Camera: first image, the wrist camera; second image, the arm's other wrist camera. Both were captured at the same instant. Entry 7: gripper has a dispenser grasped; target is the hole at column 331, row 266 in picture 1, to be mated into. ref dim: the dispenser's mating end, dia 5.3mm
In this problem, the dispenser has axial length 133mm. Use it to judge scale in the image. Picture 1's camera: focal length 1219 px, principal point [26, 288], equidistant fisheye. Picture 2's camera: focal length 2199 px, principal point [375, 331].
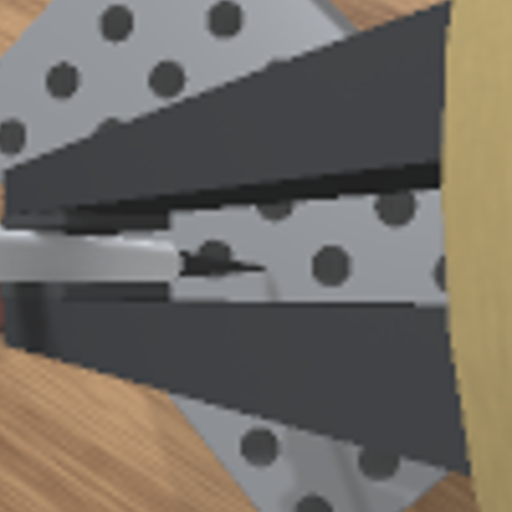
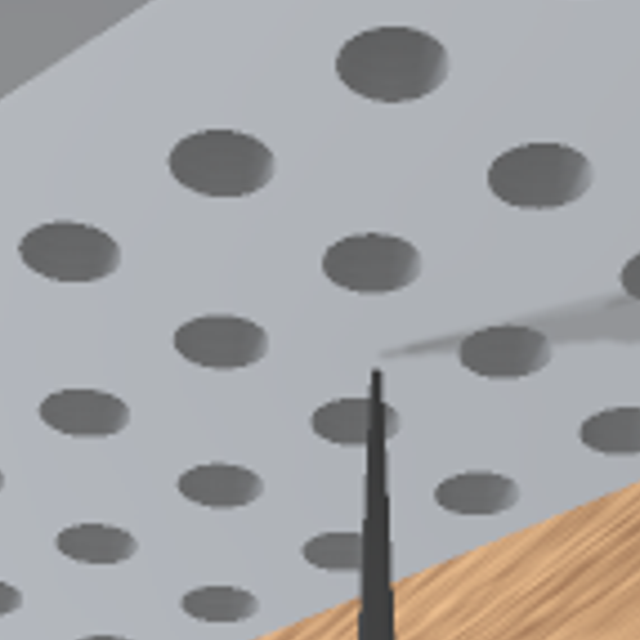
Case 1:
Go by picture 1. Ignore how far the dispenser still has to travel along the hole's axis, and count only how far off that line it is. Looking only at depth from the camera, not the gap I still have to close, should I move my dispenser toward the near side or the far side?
Toward the near side.
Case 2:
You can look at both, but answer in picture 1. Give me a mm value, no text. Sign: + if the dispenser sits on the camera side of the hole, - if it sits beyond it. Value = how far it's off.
-14.7
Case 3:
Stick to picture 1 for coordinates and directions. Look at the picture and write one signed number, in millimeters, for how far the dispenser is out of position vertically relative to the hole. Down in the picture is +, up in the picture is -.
+1.3 mm
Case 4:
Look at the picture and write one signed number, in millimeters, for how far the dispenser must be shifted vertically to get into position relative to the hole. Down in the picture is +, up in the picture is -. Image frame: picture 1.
-1.3 mm
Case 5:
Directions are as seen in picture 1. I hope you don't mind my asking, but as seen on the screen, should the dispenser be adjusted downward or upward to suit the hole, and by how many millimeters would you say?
Upward, 1.3 mm
